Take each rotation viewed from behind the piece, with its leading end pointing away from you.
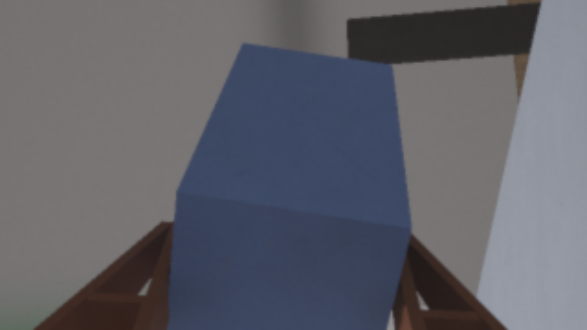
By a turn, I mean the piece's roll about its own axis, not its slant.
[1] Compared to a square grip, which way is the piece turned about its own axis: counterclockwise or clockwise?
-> Clockwise
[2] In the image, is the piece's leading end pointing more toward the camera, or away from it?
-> Away
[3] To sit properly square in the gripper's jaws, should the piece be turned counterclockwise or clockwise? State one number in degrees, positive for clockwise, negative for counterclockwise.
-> -5
